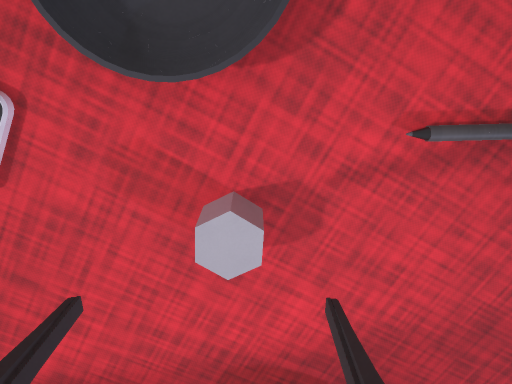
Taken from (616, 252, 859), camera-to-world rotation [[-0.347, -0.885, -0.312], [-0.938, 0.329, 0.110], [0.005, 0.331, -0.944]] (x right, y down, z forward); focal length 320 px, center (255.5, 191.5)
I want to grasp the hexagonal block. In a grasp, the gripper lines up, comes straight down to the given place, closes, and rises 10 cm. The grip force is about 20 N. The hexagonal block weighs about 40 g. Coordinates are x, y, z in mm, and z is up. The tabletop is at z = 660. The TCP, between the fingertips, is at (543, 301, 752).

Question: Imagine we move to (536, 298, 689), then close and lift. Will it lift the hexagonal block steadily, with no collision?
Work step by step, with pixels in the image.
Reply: Open fingertips: (147, 240) and (311, 241)
Their height above the table: 29 mm
Way in: clear.
The fingers overlap it by 5 mm from their tips.
Width at the pads: 39 mm
Once gripped, the pads press on it head-on.
Weight: about 40 g
Center of mass: (230, 233), 1 mm horizontally from the middle of where it's gripped
The pads can hold that.
Answer: Yes.

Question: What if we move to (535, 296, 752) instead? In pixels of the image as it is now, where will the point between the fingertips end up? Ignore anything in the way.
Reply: (223, 316)

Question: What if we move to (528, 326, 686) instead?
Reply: (193, 265)

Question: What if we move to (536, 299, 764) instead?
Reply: (211, 339)

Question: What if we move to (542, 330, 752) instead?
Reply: (141, 326)

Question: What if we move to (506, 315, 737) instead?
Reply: (213, 351)
